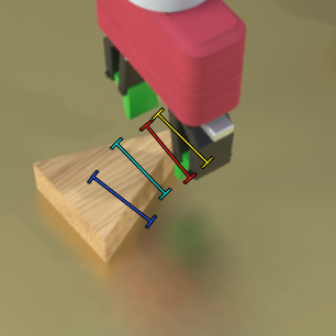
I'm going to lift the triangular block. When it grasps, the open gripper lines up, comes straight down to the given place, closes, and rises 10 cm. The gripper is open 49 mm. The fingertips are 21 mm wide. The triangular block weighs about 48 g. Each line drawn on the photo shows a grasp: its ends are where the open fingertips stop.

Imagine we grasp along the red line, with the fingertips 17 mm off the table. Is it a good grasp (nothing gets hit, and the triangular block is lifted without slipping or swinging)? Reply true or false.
true
